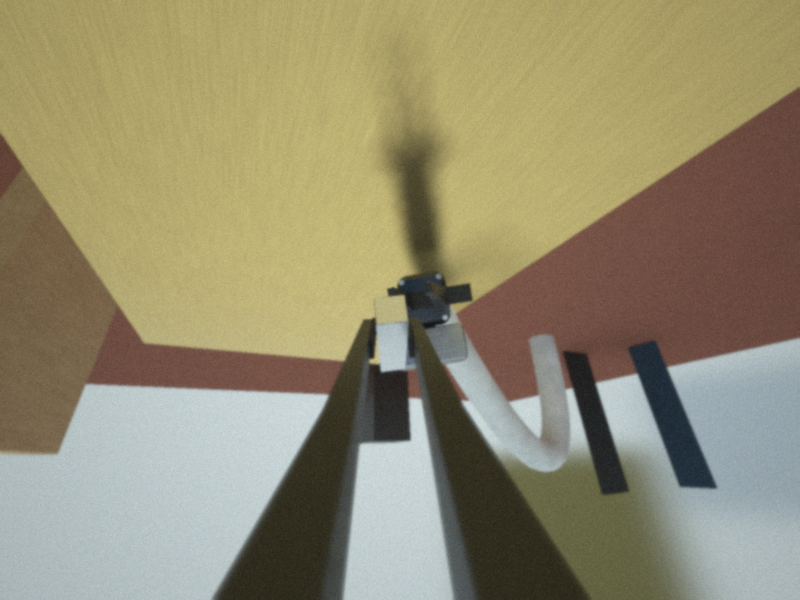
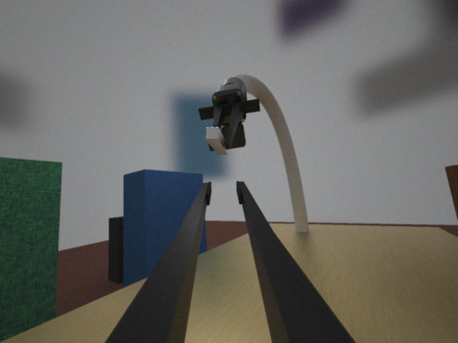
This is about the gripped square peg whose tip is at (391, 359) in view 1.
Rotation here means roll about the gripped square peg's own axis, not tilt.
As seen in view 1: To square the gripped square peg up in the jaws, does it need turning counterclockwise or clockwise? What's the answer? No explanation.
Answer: Clockwise

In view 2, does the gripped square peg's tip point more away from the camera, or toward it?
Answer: Toward
